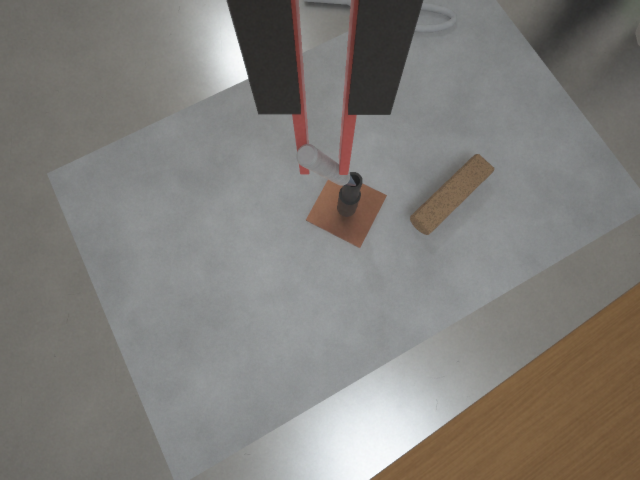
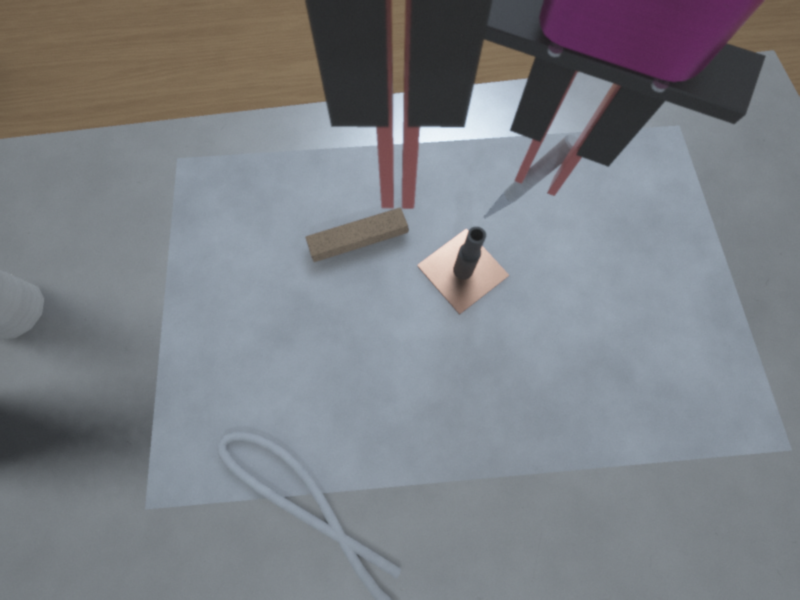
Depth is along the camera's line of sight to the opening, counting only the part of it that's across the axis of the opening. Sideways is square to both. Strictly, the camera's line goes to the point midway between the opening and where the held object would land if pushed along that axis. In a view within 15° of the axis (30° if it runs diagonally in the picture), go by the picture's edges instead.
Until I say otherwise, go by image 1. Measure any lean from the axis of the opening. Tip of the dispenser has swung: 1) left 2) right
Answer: 2
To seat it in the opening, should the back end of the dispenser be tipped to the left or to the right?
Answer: right
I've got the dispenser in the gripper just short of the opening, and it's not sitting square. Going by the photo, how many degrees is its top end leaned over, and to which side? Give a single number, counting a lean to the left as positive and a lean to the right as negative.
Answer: 17°
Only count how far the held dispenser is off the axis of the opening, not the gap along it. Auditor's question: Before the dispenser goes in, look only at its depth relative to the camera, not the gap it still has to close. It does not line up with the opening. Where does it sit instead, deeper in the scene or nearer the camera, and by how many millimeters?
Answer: Nearer the camera, 7.1 mm
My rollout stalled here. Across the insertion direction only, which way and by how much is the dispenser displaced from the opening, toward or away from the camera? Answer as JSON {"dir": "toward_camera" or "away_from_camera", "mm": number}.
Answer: {"dir": "toward_camera", "mm": 7.1}
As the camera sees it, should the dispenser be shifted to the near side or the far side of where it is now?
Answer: the far side
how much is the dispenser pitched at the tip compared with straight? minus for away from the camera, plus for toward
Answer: -16°
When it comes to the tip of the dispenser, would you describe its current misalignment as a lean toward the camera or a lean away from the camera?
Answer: Away
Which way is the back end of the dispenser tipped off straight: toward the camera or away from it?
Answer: The back end is tipped toward the camera.
